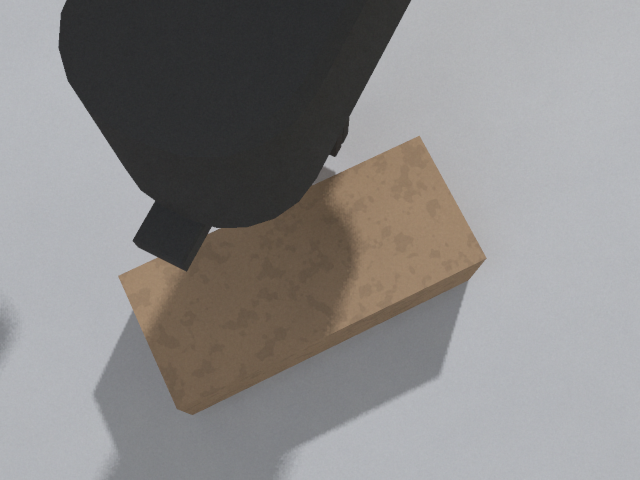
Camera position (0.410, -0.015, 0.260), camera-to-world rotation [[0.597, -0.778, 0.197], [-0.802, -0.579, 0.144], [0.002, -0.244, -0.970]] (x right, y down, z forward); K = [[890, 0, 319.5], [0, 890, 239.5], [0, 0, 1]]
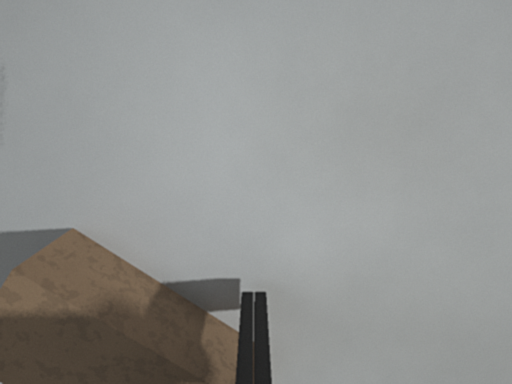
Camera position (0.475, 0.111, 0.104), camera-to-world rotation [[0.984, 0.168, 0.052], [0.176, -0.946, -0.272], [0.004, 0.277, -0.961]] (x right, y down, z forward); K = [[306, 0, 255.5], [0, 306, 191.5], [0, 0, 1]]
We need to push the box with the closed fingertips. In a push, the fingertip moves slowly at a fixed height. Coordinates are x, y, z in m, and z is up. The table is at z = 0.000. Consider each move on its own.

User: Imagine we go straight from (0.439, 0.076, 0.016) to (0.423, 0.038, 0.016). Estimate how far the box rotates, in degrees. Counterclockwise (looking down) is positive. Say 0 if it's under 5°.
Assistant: 20

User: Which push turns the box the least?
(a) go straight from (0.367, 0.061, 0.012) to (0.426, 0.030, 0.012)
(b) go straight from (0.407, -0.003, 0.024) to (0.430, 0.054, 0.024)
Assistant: (a)

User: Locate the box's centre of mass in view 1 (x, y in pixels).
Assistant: (303, 278)

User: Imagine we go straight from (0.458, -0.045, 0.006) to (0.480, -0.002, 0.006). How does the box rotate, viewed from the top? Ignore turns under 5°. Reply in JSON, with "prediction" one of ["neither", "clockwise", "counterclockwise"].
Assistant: {"prediction": "counterclockwise"}

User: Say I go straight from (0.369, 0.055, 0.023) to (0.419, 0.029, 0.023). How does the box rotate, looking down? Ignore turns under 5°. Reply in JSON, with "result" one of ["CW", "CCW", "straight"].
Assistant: {"result": "straight"}

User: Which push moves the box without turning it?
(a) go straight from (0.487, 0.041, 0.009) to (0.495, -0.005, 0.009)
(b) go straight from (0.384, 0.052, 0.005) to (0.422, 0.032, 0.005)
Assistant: (b)

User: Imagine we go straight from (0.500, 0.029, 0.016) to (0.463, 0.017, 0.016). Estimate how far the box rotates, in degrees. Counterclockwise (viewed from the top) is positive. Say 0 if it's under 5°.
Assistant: -23

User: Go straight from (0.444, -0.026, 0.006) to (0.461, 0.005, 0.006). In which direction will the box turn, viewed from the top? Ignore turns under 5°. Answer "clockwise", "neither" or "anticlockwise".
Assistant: anticlockwise

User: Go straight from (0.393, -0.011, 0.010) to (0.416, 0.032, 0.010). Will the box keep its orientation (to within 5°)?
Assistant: No.

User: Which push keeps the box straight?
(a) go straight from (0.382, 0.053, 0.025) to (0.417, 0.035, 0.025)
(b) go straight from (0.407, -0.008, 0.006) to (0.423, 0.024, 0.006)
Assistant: (a)

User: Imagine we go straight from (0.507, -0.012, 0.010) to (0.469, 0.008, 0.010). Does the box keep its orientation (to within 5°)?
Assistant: Yes.

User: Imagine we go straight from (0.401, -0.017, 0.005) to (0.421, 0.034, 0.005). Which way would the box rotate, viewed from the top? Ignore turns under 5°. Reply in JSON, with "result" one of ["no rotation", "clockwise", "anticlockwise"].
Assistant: {"result": "clockwise"}
